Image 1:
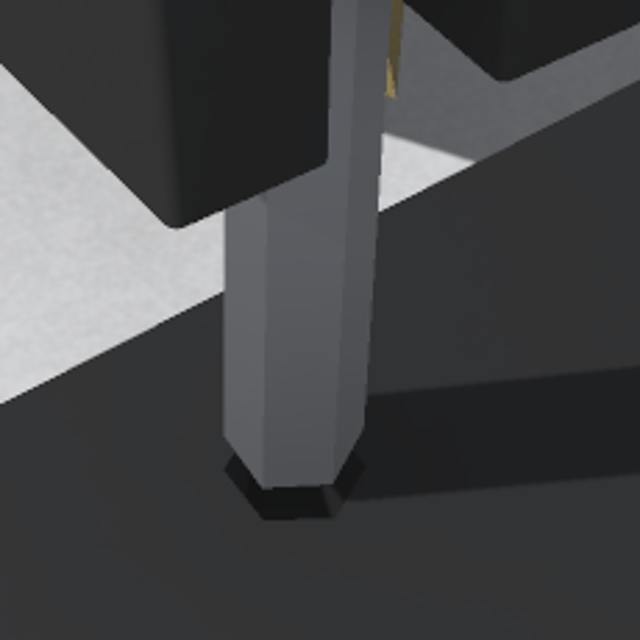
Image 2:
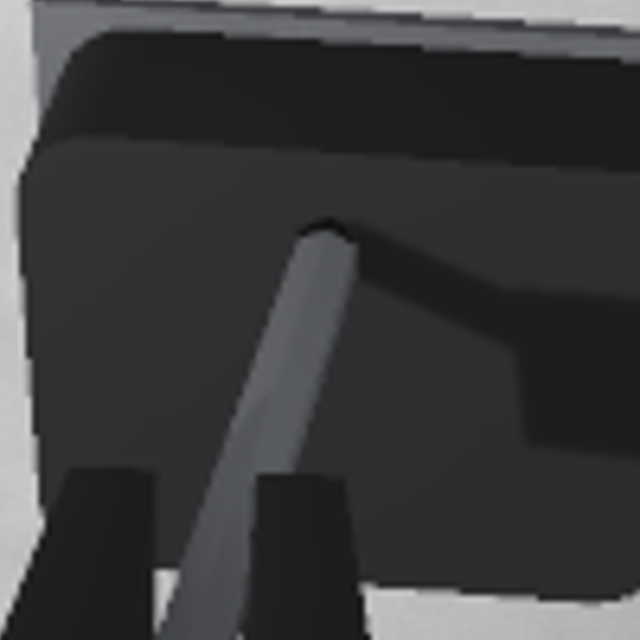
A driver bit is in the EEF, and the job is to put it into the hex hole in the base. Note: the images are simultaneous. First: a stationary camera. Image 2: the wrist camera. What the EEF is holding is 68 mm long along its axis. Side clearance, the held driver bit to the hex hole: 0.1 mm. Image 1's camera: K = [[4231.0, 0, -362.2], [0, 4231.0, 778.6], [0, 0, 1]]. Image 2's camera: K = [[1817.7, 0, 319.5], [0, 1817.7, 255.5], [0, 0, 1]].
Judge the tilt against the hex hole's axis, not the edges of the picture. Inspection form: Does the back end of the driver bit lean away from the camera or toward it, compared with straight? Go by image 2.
The back end leans 6° away from the camera.
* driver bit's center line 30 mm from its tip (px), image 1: [301, 193]
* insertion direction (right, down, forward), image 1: [0.06, 0.50, 0.87]
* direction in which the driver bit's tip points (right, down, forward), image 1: [0.13, 0.36, 0.92]
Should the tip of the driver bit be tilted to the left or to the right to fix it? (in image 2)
The tip should be tilted to the left.
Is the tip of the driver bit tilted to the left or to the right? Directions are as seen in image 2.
The tip is tilted to the right.
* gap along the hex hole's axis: 2.7 mm
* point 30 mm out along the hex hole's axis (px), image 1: [337, 160]
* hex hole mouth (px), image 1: [294, 468]
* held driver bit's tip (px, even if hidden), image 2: [328, 253]
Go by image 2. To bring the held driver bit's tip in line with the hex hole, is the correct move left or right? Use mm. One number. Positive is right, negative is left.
0.0
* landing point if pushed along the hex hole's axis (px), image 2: [329, 241]
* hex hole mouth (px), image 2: [328, 245]
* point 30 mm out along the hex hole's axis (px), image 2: [308, 402]
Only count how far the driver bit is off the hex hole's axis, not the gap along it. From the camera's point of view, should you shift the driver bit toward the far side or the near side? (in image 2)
The far side
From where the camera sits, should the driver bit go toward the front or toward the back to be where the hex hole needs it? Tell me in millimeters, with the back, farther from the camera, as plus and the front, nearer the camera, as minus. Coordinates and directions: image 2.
+0.6 mm
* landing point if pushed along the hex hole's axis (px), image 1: [290, 460]
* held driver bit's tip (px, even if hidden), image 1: [293, 435]
